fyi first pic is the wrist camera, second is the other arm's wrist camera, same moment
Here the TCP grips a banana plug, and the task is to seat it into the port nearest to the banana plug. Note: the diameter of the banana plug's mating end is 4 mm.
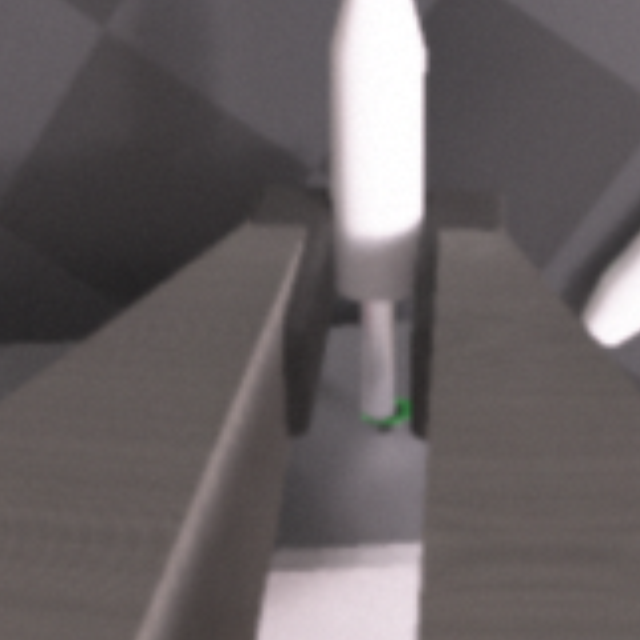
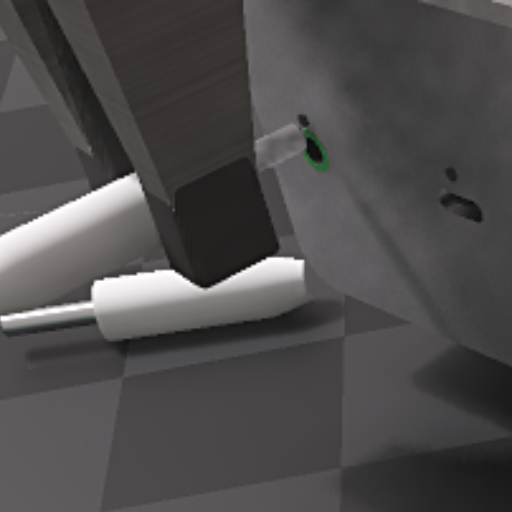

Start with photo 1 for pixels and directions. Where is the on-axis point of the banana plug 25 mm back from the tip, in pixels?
(377, 229)

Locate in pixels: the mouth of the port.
(388, 410)

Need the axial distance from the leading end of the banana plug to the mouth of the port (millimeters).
1.7

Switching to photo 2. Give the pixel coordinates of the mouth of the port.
(313, 150)

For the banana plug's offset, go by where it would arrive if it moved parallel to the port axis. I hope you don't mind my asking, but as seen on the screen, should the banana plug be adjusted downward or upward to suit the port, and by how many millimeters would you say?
Downward, 2.6 mm

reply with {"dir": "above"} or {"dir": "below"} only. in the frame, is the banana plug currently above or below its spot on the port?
{"dir": "above"}

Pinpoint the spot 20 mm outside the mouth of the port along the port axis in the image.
(206, 213)

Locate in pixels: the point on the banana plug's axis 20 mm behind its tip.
(183, 192)

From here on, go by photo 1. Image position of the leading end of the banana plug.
(378, 413)

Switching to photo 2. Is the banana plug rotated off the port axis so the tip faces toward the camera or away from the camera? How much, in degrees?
6 deg toward

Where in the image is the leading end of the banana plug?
(301, 135)

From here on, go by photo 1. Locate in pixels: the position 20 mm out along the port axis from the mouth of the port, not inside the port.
(368, 268)

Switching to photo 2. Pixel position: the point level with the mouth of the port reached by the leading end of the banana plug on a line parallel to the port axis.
(310, 130)

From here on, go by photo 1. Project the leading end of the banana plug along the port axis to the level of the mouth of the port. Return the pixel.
(380, 425)

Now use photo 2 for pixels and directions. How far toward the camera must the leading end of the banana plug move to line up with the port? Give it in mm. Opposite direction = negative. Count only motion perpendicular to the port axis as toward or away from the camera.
-2.4

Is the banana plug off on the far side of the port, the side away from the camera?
No
